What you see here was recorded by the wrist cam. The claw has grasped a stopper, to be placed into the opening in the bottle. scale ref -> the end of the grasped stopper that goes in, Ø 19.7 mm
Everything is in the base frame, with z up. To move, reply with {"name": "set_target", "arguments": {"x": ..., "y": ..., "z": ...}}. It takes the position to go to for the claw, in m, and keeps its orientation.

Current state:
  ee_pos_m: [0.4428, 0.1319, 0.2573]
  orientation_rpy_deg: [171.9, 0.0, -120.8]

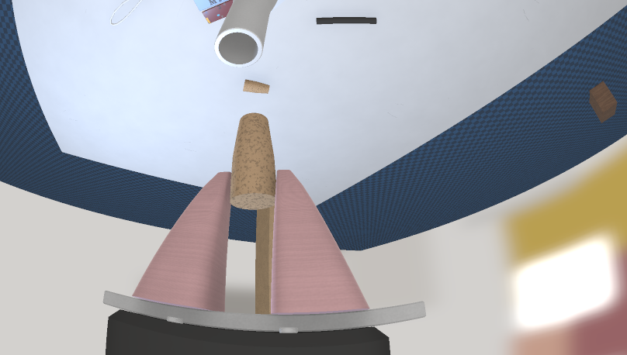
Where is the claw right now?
[0.4428, 0.1319, 0.2573]
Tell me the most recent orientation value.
[171.9, 0.0, -120.8]
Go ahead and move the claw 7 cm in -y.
{"name": "set_target", "arguments": {"x": 0.4428, "y": 0.0619, "z": 0.2573}}
